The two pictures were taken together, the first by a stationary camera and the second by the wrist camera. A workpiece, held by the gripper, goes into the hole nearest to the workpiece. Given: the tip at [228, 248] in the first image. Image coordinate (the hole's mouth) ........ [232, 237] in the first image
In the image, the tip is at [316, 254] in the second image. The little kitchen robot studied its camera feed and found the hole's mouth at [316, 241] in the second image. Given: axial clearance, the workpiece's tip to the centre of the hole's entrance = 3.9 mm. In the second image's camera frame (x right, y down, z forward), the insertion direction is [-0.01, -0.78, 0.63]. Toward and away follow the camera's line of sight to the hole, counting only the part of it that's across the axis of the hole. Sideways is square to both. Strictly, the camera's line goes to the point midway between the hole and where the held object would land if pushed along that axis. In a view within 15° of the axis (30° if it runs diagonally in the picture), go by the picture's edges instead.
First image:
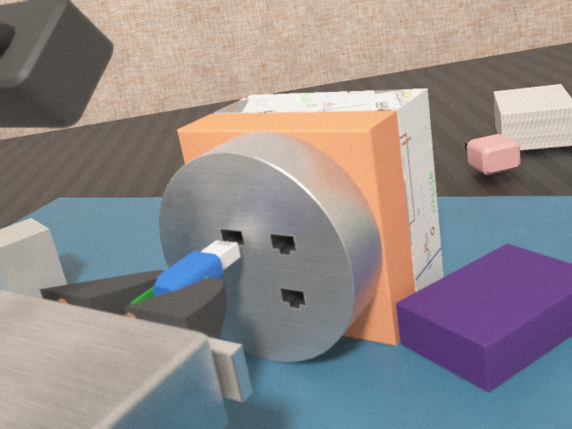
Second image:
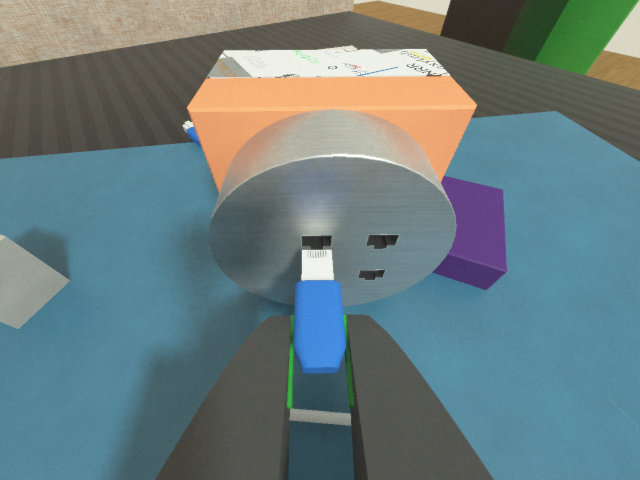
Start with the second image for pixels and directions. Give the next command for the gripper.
Shift the workpiece 3.7 mm towards the camera. Then guide it straight in.
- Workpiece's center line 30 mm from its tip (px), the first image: [185, 280]
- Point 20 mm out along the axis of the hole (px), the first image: [204, 257]
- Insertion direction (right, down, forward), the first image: [0.52, -0.40, 0.76]
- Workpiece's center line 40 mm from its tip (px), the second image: [319, 360]
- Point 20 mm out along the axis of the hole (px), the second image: [317, 285]
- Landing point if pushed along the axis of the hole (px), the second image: [316, 246]
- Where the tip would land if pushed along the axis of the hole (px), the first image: [233, 244]
